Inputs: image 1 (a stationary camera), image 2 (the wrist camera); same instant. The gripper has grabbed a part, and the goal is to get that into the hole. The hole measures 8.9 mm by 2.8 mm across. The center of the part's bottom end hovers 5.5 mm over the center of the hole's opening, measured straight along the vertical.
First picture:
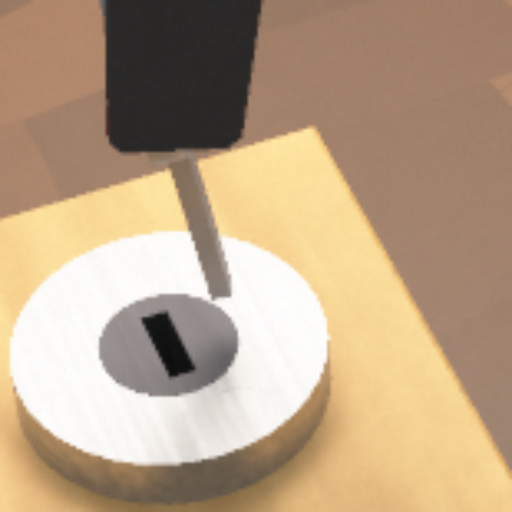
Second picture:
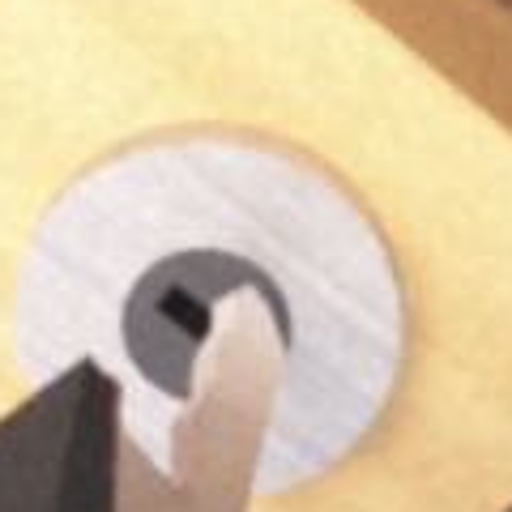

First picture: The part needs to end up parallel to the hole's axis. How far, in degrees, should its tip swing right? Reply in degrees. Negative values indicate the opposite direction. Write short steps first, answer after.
Tip at (222, 287)
10 mm back along its center line: (202, 221)
If it were straight, that would be at (215, 214)
The difference has a component of 14.4 px left
At about 10.3 px/mm, that's 14.4 / 10.3 = 1.4 mm
Its back end leans asin(1.4 / 10) = 8° that way, so its tip points right
Final answer: -8

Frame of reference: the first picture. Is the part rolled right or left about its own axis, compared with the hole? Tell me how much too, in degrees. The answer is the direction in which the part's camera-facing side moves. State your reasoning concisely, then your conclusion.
Across its tip, its midline runs from (212, 289) to (232, 284)
Matched to the hole, that would run from (212, 291) to (231, 283)
So it's rolled about 13° left
Final answer: left, 13°

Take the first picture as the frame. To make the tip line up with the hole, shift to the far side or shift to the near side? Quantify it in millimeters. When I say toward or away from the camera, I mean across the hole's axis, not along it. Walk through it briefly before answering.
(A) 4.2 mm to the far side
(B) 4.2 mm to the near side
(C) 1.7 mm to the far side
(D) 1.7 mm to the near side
The first picture: tip at (222, 287), hole at (168, 344)
The second picture: tip at (248, 301), hole at (205, 327)
Let g be the gap along the axis, d the offset away from the first picture's camera, and s the offset to the right in the first picture
s ≈ 5.9 mm
In the first picture it looks 5.1 mm out along the axis: 0.69 g + 0.72 d - 0.01 s = 5.1
In the second picture it looks -2.6 mm out along the axis: 0.41 g - 0.64 d - 0.65 s = -2.6
Solving: g = 5.7 mm, d = 1.7 mm
Final answer: D

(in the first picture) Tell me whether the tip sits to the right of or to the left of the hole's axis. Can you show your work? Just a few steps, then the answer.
Tip at (222, 287), hole at (168, 344)
Gap along the axis ≈ 5.5 mm
Pushed straight in, it lands at (225, 326)
Its miss has a component of 58.8 px right
Scale that way ≈ 10.05 px/mm
Offset = 58.8 / 10.05 = 5.9 mm
Final answer: right

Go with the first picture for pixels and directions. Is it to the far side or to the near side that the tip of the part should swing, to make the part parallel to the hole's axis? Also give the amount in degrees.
near side, 4°

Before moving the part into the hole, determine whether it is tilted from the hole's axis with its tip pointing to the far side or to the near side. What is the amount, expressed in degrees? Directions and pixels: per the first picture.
far side, 4°
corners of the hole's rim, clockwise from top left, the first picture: (140, 318), (167, 310), (196, 370), (169, 378)
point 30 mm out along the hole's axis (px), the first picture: (145, 124)
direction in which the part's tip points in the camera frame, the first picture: [0.21, 0.70, 0.68]
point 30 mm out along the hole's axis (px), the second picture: (172, 498)
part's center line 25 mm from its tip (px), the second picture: (199, 484)
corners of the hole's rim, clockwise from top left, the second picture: (174, 282), (258, 348), (236, 372), (152, 306)
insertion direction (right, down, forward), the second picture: [0.08, -0.44, 0.89]
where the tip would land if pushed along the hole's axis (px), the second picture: (252, 274)

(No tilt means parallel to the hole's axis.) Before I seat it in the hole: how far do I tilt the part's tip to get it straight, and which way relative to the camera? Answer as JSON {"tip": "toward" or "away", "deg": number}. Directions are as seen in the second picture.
{"tip": "away", "deg": 8}

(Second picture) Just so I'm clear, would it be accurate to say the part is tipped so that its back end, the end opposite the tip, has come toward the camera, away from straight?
No
